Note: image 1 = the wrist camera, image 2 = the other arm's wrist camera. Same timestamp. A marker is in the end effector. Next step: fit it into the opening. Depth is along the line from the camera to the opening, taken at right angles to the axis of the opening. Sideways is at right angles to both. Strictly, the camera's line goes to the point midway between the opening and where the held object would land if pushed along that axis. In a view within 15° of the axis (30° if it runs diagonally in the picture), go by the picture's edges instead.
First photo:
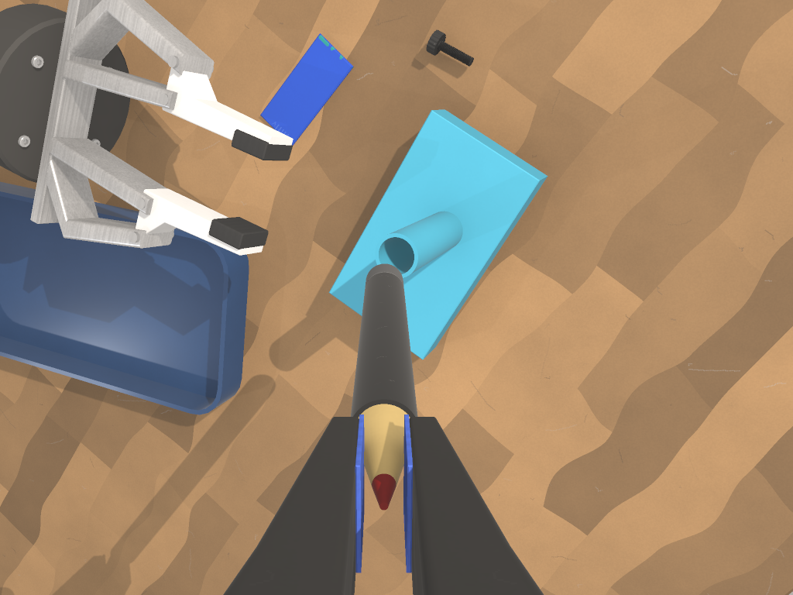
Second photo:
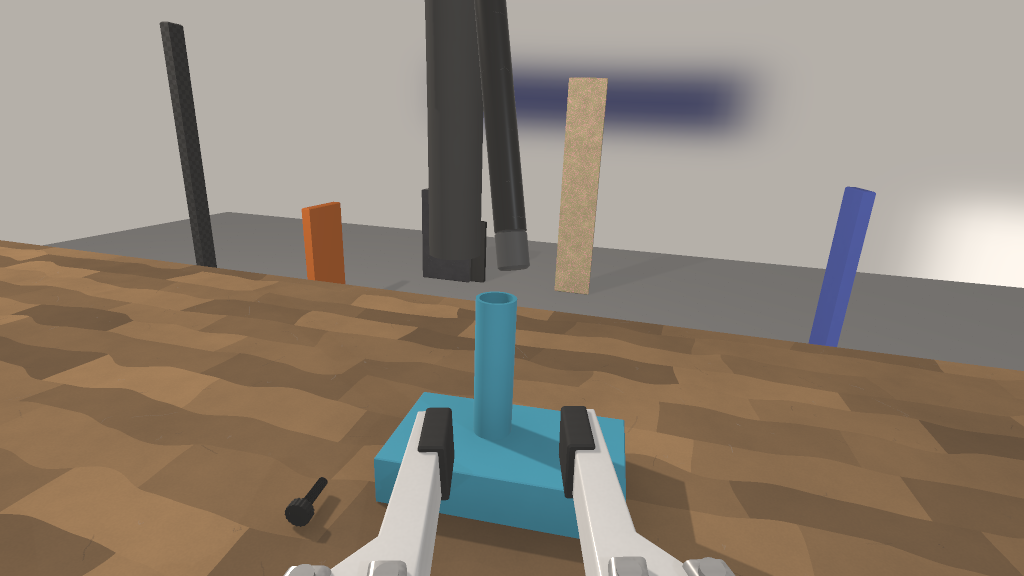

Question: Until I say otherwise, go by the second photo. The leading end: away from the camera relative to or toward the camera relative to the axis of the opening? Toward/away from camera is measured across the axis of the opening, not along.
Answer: away
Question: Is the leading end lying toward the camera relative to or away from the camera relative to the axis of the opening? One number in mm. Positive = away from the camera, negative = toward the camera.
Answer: 2.0
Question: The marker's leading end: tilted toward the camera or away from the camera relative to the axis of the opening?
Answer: toward
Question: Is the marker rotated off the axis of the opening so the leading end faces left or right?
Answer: right
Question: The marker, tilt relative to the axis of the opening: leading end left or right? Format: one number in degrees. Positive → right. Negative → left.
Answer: 7
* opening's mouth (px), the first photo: [396, 256]
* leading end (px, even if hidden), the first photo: [384, 281]
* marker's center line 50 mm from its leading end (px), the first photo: [384, 322]
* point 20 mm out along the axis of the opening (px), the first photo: [374, 267]
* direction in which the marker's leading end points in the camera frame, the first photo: [-0.01, -0.24, 0.97]
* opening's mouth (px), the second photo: [496, 297]
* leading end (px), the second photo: [513, 269]
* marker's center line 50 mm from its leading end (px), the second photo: [502, 141]
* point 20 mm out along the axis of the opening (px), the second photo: [498, 247]
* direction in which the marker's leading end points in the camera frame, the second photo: [0.09, 1.00, -0.04]
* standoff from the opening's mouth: 11.1 mm
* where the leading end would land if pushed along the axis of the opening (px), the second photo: [512, 296]
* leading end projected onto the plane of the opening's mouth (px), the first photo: [395, 274]
